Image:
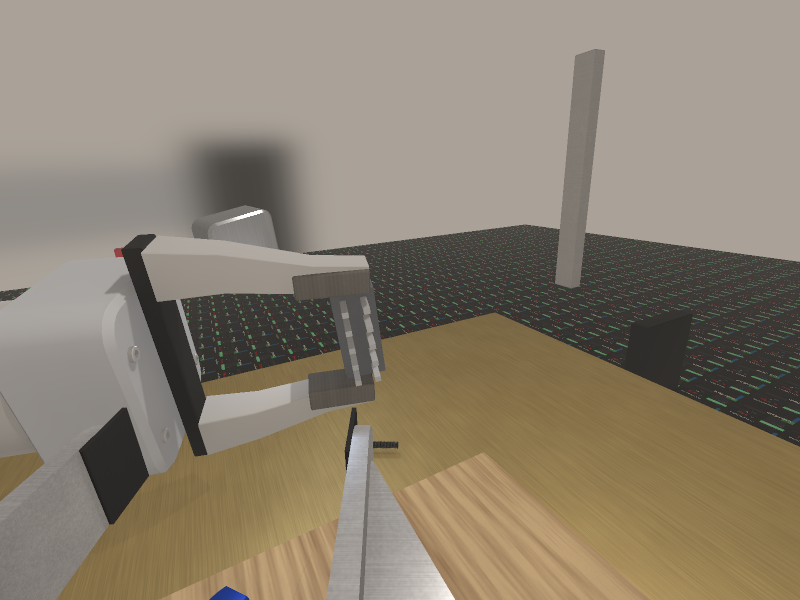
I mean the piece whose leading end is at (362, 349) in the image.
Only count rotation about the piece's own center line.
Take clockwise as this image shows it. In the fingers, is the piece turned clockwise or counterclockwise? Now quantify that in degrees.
Counterclockwise, 6 degrees
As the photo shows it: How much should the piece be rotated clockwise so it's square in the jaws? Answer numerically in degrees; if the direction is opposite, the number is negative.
6
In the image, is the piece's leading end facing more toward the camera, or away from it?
Toward
